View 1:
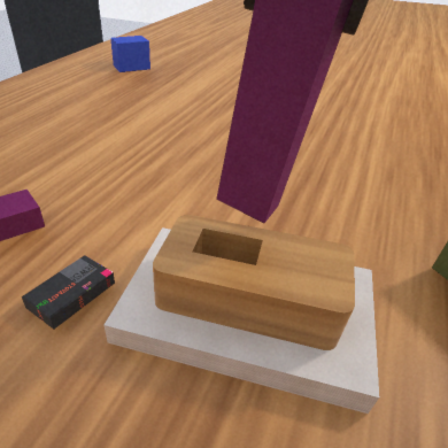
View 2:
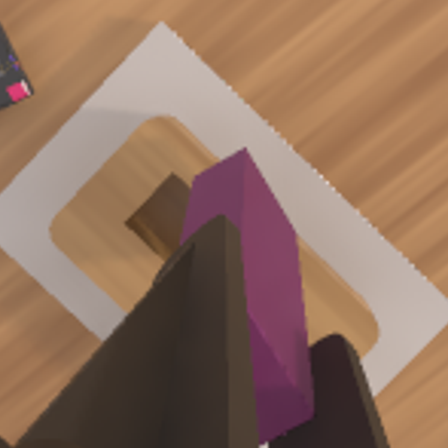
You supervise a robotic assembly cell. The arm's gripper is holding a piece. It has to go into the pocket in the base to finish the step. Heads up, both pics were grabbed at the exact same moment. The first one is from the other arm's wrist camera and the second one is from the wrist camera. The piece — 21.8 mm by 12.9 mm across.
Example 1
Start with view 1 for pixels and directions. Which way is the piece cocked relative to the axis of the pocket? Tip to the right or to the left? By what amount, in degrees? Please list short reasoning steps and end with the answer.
Tip at (247, 203)
50 mm back along its center line: (282, 77)
If it were straight, that would be at (267, 66)
The difference has a component of 16.3 px to the right
At about 3.31 px/mm, that's 16.3 / 3.31 = 4.9 mm
Its tail end leans asin(4.9 / 50) = 6° that way, so its tip points to the left
Answer: 6° left
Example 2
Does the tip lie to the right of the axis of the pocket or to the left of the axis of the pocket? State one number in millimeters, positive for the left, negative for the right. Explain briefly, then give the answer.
Tip at (247, 203), pocket at (228, 245)
Gap along the axis ≈ 11.2 mm
Pushed straight in, it lands at (243, 226)
Its miss has a component of 13.1 px to the right
Scale that way ≈ 2.46 px/mm
Offset = 13.1 / 2.46 = 5.3 mm
Answer: -5.3
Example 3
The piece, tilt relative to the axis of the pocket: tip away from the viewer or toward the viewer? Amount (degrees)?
8° away
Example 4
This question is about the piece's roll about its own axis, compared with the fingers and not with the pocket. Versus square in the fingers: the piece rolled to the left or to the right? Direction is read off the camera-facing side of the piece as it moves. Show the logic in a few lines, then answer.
Across its tip, its midline runs from (224, 192) to (271, 215)
Square in the fingers, that would run from (221, 195) to (273, 211)
So it's rolled about 13° to the left
Answer: left
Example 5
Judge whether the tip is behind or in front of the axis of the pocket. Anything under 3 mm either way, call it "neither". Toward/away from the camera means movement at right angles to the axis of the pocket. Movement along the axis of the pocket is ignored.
behind
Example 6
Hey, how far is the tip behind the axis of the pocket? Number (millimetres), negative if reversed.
+14.4
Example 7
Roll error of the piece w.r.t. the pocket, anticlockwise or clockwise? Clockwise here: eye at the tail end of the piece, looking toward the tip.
clockwise
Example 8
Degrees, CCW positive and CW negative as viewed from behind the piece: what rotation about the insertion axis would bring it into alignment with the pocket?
16°
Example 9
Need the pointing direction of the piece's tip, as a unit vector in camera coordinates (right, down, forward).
[-0.09, 0.61, 0.79]
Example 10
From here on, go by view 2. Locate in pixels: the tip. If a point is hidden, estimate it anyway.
(245, 204)
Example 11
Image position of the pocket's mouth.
(188, 236)
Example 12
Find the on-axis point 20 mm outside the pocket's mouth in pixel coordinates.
(183, 248)
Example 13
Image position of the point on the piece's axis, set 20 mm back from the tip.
(244, 231)
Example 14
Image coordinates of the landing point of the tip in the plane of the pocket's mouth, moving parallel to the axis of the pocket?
(245, 198)
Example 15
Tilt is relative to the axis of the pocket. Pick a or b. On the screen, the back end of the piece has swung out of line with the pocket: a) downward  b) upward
a
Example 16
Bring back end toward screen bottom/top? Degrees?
Toward screen top, 10°
